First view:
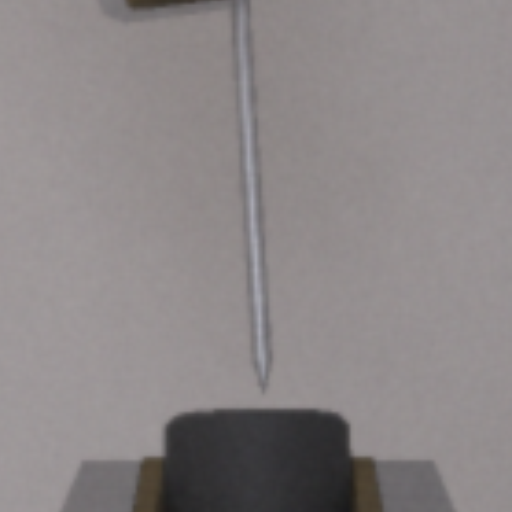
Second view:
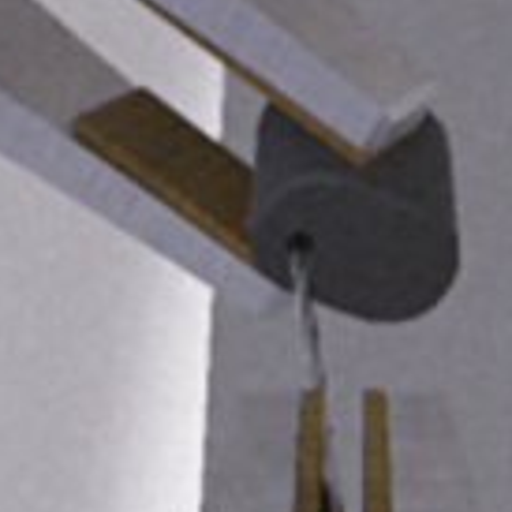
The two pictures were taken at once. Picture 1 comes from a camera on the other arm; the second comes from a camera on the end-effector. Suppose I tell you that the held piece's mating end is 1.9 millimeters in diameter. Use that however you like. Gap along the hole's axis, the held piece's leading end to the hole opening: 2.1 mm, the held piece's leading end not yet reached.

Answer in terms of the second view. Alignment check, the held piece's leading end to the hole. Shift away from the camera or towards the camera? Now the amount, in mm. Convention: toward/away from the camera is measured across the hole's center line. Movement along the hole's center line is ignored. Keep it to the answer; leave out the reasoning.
1.0 mm away
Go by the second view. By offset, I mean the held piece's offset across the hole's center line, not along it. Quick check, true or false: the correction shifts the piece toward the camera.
False
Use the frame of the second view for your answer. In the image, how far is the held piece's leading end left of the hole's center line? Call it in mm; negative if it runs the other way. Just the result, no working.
+0.3
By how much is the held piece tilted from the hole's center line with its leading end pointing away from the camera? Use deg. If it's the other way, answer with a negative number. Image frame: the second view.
0
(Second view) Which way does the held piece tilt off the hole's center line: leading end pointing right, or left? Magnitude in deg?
6 degrees left
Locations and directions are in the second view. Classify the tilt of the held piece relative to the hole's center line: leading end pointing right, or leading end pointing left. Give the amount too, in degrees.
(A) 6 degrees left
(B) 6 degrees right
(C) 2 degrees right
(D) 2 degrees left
A
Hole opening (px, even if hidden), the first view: (272, 414)
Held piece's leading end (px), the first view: (263, 391)
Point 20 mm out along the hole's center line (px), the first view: (269, 200)
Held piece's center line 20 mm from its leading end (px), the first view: (251, 182)
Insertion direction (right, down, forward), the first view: [0.02, 0.99, -0.10]
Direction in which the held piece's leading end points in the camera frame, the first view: [0.06, 0.98, -0.19]
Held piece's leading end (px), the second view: (297, 247)
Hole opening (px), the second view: (299, 244)
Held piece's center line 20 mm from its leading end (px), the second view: (312, 354)
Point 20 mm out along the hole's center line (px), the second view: (295, 350)
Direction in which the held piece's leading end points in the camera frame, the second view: [-0.11, -0.62, 0.78]
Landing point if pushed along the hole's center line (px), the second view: (297, 237)
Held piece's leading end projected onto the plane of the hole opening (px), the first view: (264, 413)
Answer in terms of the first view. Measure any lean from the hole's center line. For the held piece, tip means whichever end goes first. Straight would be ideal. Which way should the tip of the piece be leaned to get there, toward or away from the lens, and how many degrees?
Away from the lens, 5°
